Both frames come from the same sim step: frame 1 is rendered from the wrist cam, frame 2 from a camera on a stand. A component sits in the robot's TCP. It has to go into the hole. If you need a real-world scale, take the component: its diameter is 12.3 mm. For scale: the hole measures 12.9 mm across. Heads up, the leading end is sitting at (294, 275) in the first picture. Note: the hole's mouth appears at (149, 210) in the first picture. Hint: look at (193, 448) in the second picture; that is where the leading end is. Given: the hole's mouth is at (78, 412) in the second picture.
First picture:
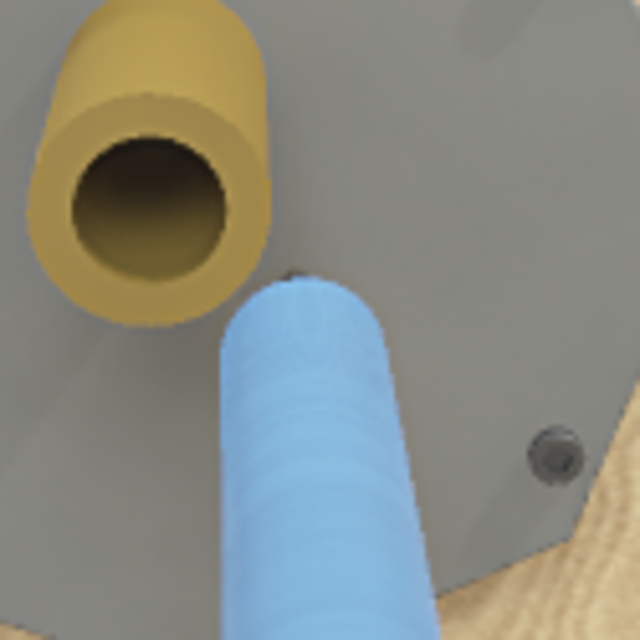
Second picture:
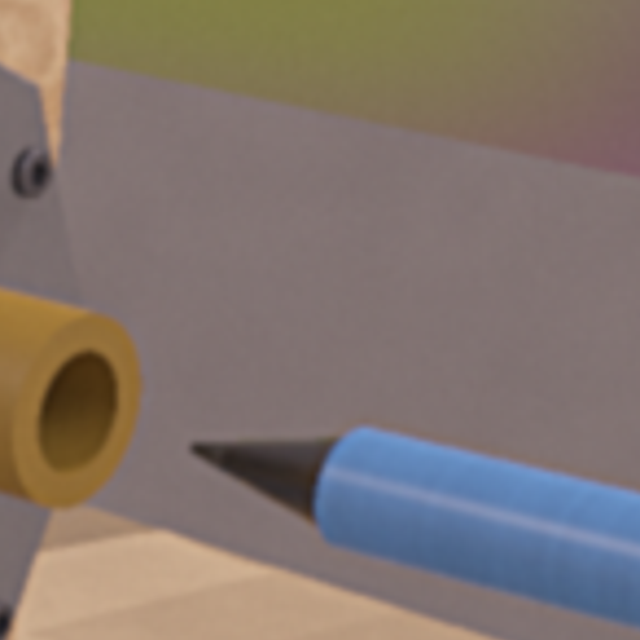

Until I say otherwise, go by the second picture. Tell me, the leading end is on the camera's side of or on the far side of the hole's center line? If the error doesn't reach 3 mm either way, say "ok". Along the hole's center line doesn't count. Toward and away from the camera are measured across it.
far side
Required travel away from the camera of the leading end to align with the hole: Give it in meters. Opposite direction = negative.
-0.0126
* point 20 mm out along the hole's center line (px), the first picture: (141, 287)
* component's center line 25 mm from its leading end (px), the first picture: (305, 379)
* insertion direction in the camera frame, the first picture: [-0.09, -0.19, 0.98]
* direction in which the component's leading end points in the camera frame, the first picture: [-0.10, -0.18, 0.98]
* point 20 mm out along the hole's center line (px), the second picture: (231, 454)
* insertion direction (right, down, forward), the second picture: [-0.69, -0.32, 0.65]
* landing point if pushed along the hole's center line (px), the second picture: (147, 435)
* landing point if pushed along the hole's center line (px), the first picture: (293, 252)
